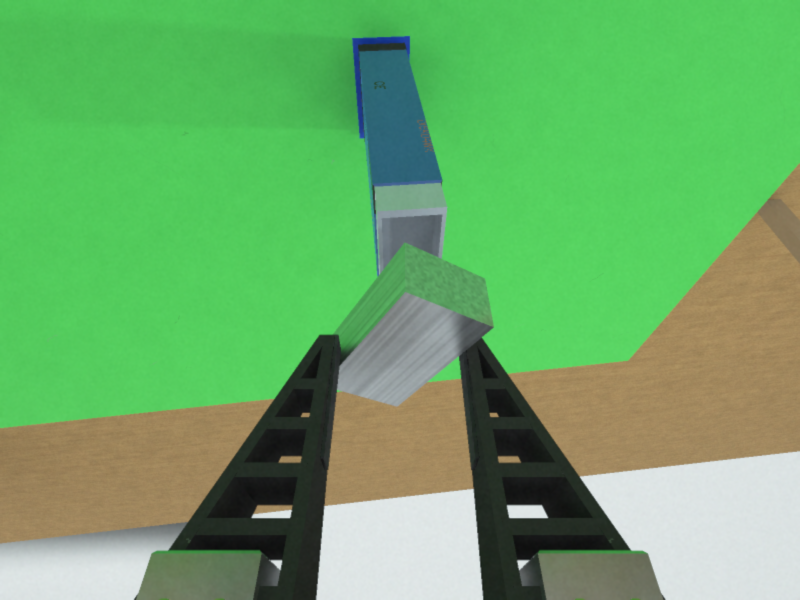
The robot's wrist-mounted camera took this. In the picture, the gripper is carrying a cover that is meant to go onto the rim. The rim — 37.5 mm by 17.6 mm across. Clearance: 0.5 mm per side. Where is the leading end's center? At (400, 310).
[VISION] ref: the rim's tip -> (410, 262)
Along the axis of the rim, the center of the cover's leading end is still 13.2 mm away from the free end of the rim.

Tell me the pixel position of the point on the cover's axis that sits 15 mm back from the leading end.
(400, 357)
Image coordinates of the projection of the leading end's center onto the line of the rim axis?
(416, 298)
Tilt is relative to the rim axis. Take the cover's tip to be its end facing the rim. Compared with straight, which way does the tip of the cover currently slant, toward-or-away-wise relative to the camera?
Away from the camera
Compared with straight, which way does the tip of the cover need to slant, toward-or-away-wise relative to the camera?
Toward the camera
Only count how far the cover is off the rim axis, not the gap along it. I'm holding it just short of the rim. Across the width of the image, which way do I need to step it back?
To the right.
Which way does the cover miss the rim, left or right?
left
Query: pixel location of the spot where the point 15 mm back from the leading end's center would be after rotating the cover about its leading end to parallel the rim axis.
(406, 357)
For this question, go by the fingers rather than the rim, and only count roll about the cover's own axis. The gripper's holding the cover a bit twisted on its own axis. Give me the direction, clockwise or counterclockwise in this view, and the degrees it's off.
Clockwise, 30°
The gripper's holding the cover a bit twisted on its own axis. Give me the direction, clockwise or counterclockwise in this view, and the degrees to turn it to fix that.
Counterclockwise, 30°
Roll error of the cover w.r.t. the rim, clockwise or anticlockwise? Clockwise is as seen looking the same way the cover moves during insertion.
clockwise
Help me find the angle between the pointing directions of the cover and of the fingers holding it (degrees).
0°
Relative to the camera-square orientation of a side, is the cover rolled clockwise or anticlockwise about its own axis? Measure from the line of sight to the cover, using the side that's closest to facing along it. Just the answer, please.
clockwise
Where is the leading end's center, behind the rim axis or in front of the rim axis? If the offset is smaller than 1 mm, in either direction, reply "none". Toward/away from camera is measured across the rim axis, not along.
behind
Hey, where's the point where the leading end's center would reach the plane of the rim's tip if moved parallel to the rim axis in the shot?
(395, 275)
